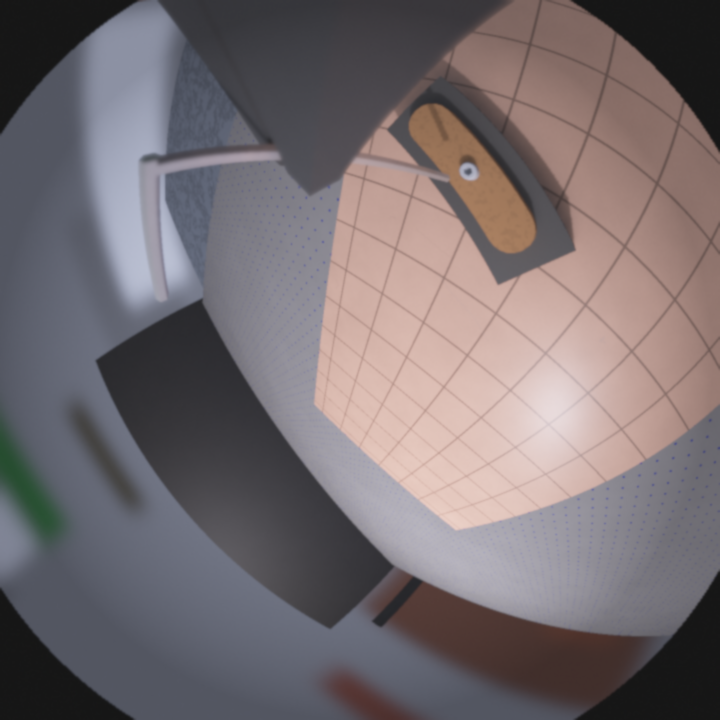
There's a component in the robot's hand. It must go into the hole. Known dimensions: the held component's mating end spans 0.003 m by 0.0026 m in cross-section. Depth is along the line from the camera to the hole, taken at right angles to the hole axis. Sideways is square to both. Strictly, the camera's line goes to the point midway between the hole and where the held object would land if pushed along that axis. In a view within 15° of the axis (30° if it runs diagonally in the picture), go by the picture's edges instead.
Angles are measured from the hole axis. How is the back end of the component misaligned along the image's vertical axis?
Tilted up
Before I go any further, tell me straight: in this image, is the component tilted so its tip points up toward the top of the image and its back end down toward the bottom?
No
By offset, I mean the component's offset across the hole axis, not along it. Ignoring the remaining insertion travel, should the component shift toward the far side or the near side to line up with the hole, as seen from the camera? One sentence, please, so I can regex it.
It should shift toward the near side.
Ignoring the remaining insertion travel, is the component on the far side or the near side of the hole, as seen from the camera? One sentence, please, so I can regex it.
It is on the far side.
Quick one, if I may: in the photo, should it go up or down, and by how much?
Up, 5 mm
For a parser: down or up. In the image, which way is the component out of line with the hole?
down
